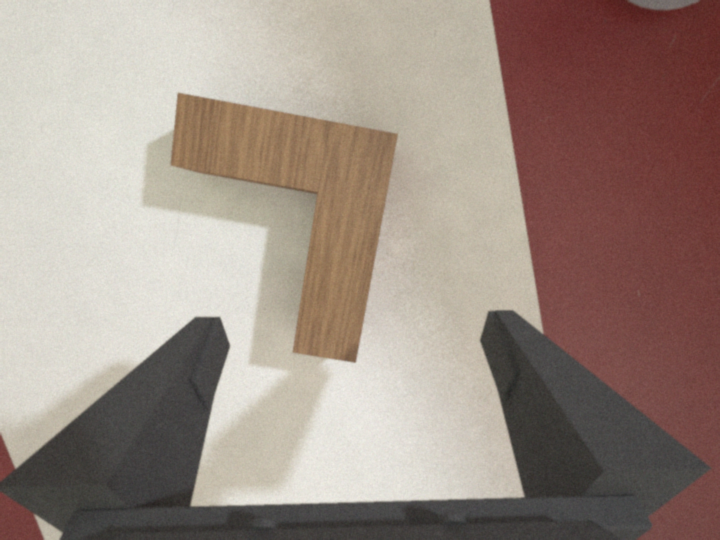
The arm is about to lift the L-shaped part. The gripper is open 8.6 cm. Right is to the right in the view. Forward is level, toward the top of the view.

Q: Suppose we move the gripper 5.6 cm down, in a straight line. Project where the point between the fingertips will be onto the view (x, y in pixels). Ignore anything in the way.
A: [355, 292]

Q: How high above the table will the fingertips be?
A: 1.2 cm

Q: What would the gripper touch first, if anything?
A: Nothing
